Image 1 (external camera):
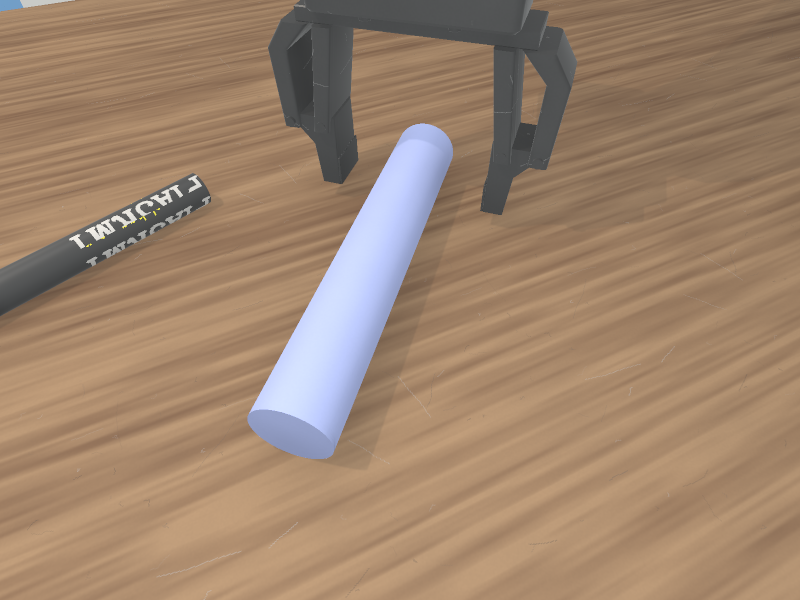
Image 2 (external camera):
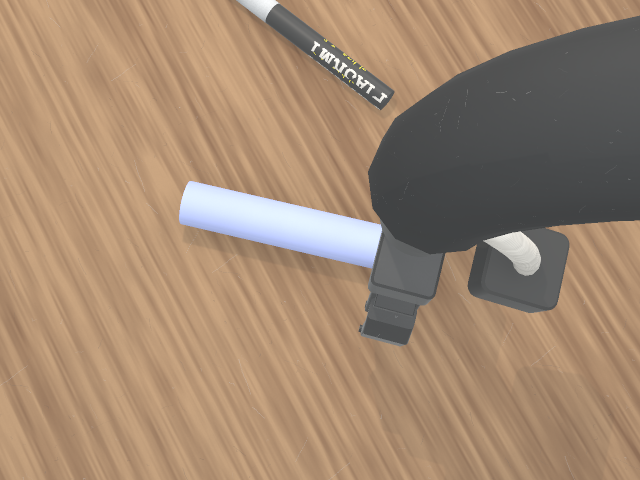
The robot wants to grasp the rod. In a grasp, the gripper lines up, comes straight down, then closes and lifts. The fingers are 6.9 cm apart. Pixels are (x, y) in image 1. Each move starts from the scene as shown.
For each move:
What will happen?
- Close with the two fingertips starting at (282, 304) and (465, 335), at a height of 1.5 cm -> It's held firmly, and lifts cleanly.
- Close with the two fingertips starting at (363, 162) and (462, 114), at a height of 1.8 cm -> A finger catches its edge, and pushes it aside.
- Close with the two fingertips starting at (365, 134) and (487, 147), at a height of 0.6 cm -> The fingers miss it, and close on air.
